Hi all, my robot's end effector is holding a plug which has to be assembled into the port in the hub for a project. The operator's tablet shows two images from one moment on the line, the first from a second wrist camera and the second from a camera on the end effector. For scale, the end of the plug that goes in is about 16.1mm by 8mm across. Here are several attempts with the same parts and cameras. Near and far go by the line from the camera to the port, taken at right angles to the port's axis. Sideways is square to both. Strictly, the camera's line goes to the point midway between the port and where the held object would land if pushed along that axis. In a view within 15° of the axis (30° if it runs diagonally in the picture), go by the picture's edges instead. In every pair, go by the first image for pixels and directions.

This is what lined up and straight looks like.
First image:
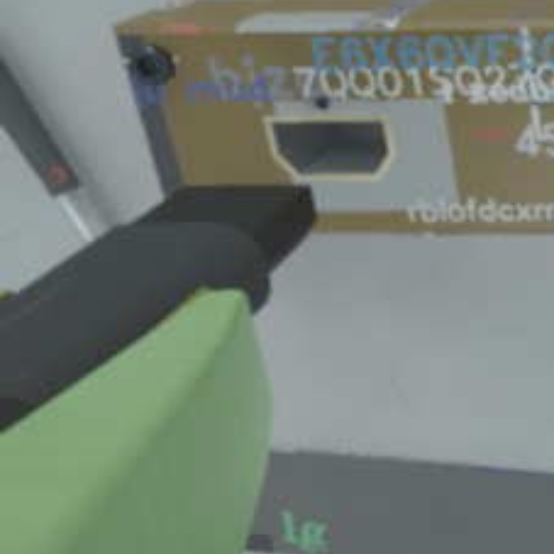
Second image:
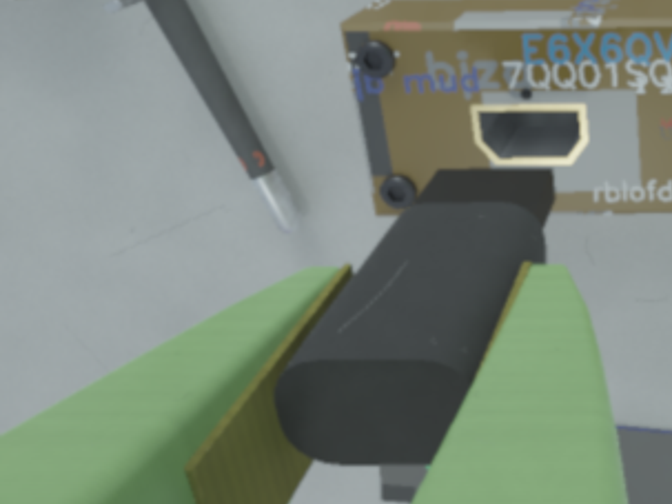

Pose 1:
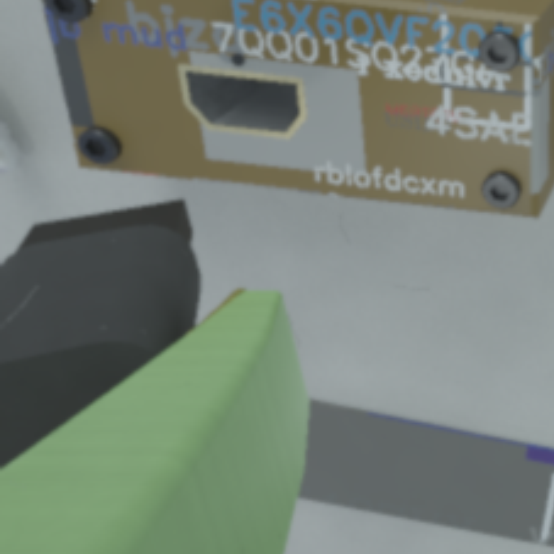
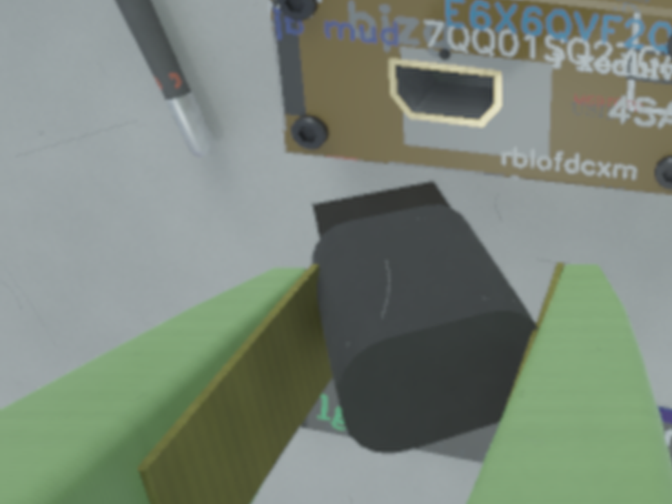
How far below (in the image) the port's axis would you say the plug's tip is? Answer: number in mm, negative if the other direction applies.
4
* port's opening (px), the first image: (244, 103)

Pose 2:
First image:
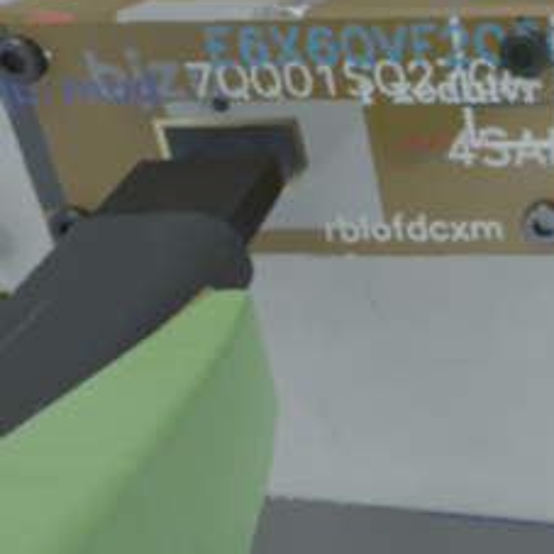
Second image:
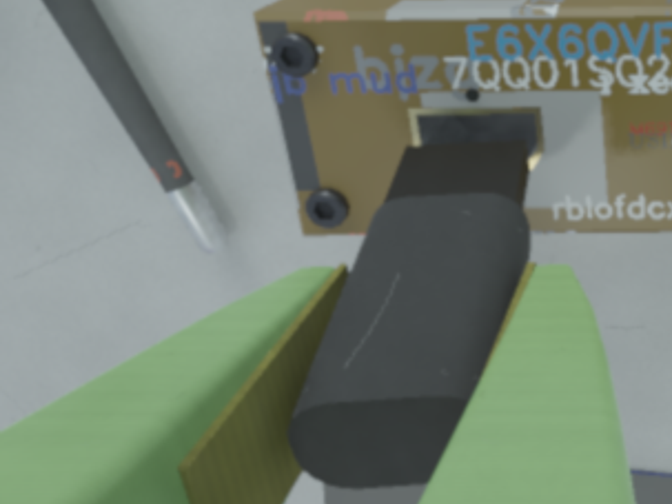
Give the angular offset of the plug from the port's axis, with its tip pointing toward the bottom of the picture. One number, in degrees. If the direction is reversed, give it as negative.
-11
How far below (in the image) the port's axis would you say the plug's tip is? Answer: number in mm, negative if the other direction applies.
1
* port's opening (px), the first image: (235, 156)

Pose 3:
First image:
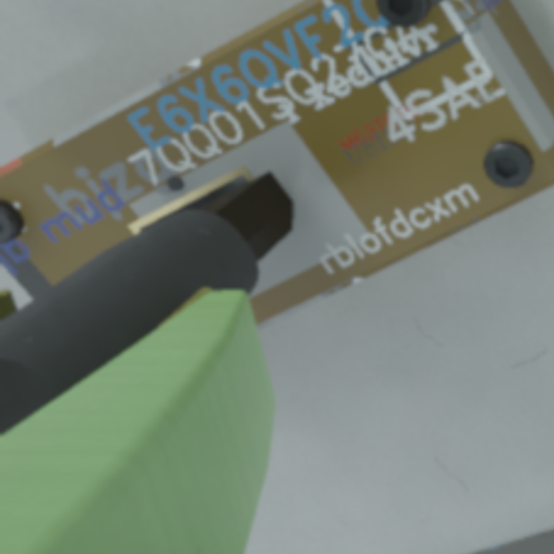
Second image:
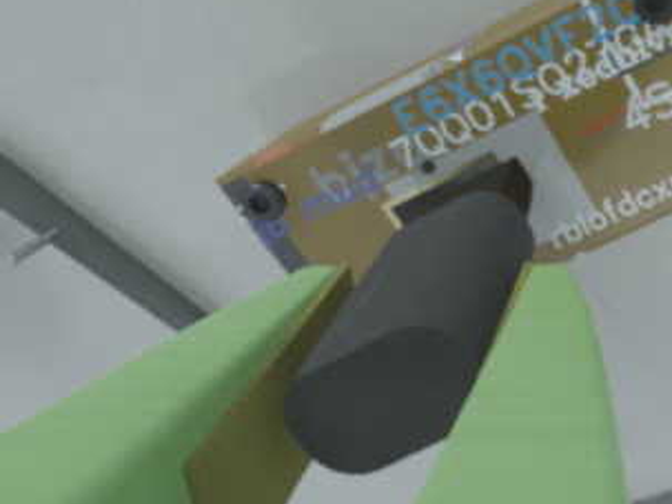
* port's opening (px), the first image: (212, 228)
